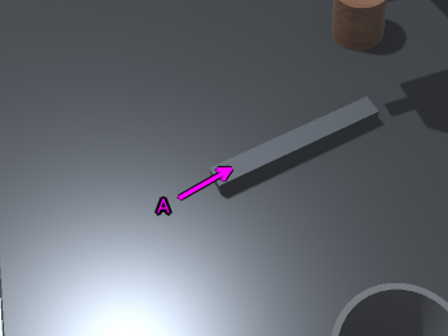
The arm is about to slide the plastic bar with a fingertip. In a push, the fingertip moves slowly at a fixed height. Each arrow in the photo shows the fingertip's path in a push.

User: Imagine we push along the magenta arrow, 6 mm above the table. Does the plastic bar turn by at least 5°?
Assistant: No
